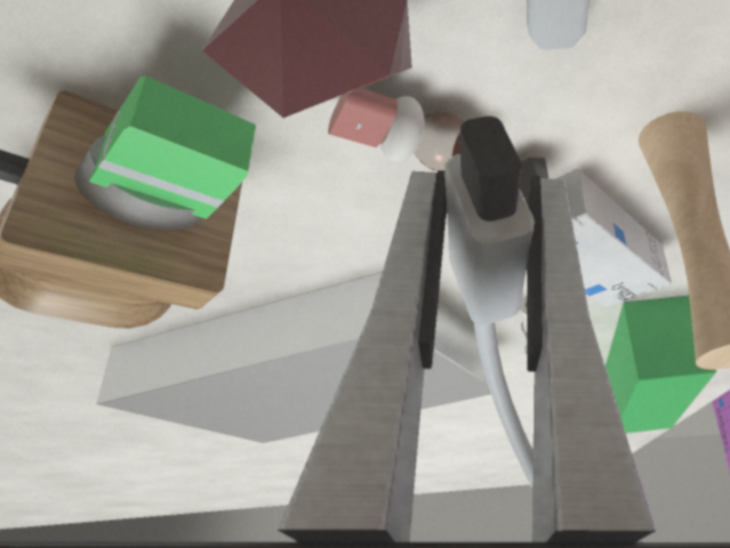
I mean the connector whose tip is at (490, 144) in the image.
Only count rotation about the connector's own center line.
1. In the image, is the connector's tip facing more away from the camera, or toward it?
Toward
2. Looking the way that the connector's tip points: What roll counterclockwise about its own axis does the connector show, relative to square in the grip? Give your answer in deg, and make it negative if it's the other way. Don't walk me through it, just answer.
-21.3
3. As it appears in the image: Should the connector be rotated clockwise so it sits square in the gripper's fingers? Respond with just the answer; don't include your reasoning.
Yes
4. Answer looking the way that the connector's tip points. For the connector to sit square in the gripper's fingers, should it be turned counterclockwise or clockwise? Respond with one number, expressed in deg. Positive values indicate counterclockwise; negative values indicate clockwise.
21.3
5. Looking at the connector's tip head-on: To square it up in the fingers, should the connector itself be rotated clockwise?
Yes
